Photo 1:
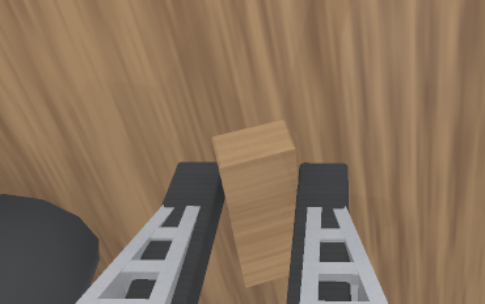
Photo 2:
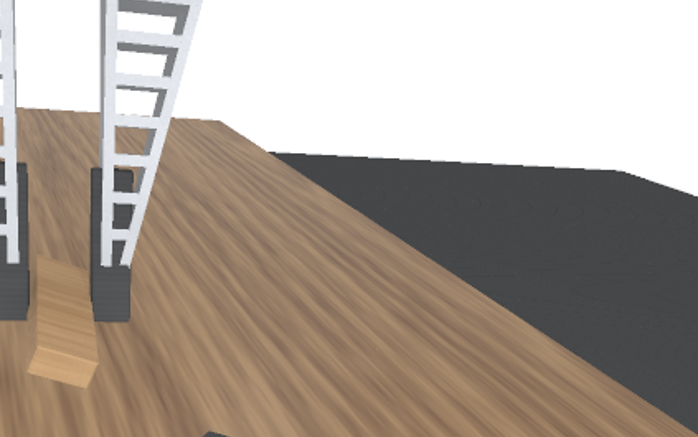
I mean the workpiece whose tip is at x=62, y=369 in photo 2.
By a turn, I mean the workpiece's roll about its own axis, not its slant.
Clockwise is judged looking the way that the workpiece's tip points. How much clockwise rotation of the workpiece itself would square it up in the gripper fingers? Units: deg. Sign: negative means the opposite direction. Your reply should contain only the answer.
+18.7
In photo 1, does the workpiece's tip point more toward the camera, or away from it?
away
